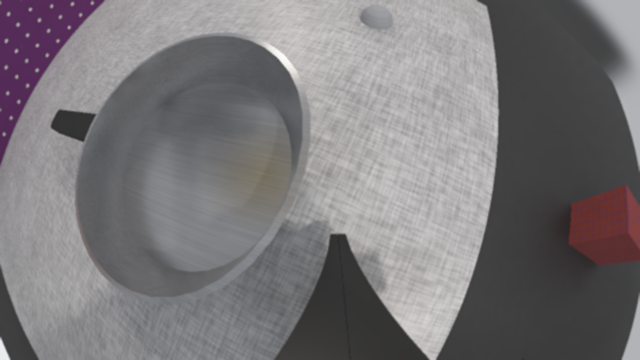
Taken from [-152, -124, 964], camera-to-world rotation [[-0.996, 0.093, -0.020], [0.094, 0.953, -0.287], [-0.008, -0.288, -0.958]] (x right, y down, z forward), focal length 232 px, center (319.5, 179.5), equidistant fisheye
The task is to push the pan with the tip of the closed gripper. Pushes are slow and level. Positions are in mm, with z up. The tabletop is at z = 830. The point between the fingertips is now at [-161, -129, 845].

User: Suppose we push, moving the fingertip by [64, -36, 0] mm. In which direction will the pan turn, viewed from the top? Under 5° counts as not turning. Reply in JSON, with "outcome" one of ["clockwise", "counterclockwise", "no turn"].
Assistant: {"outcome": "no turn"}

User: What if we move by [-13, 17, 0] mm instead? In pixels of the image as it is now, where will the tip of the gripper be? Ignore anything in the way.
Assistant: [366, 265]

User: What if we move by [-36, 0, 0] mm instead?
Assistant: [404, 227]

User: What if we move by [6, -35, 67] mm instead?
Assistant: [318, 97]
